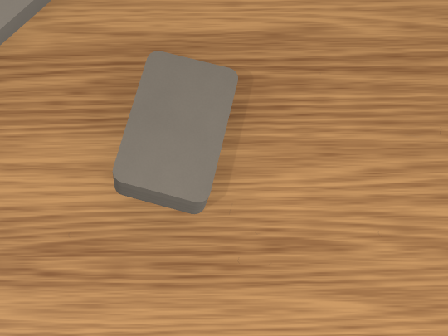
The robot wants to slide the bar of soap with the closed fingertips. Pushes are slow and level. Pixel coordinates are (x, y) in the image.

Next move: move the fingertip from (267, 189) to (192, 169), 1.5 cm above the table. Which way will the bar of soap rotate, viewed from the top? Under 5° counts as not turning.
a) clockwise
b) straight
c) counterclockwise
a
